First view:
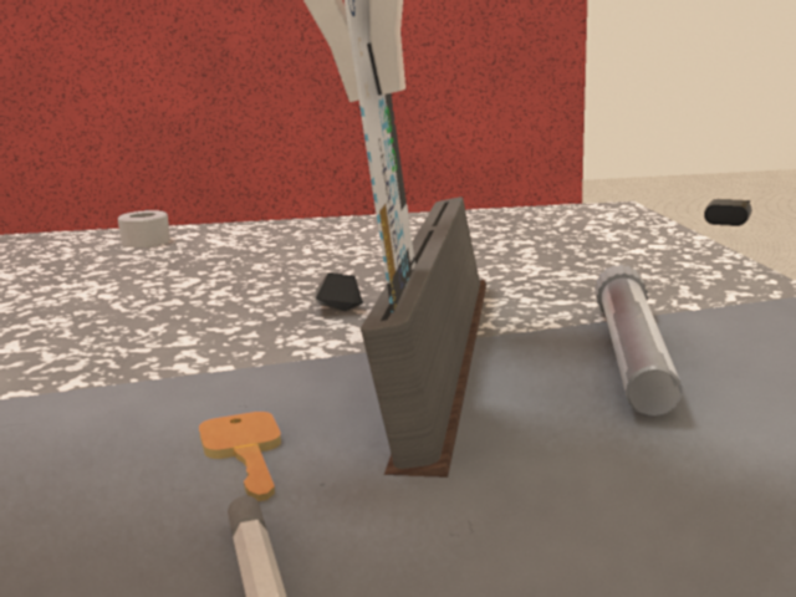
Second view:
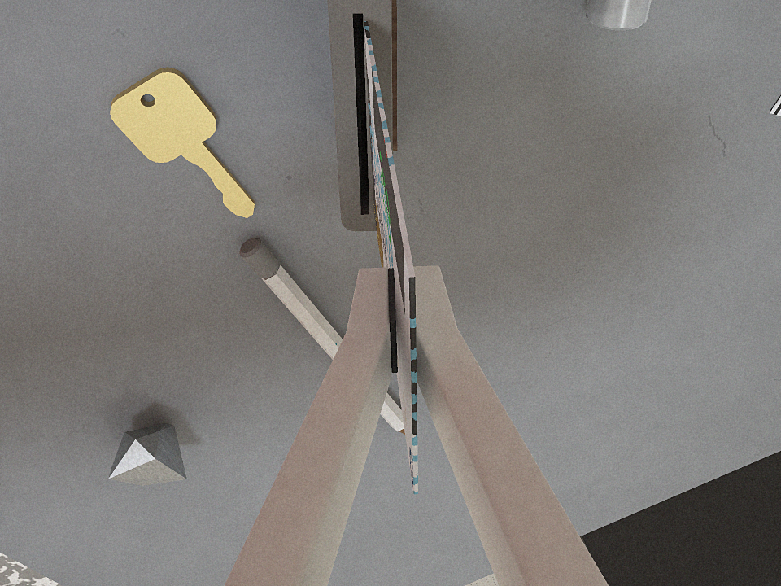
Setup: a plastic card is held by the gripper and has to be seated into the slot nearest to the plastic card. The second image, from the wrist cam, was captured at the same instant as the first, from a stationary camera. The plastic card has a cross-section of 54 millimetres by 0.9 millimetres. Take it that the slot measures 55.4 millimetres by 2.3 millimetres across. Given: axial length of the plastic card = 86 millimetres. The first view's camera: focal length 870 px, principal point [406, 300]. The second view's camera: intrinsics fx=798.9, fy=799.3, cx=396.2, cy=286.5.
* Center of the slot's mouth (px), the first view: [398, 292]
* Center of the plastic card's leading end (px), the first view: [404, 286]
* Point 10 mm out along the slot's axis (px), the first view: [391, 262]
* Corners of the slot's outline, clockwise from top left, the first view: [407, 270], [413, 269], [387, 319], [379, 321]
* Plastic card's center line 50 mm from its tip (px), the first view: [381, 125]
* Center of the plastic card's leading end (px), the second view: [371, 127]
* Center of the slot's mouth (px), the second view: [361, 123]
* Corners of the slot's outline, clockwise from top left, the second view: [352, 14], [363, 13], [369, 214], [360, 214]
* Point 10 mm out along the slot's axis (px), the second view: [361, 145]
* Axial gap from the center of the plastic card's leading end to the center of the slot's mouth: 1.7 mm
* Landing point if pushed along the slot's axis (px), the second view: [371, 124]
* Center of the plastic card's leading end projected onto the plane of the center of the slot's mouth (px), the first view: [405, 291]
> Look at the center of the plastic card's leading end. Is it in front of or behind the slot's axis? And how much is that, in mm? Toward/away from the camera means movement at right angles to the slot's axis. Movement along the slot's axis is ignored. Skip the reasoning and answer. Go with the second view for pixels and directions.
Behind, 0.1 mm
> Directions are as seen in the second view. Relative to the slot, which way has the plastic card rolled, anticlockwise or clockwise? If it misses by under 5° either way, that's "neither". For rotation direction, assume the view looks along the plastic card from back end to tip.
neither
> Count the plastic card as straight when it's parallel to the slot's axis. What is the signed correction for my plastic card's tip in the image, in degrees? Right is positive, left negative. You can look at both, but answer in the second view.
5°
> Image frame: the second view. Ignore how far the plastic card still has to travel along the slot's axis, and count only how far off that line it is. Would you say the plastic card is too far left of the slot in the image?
No
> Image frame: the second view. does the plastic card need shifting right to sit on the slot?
no
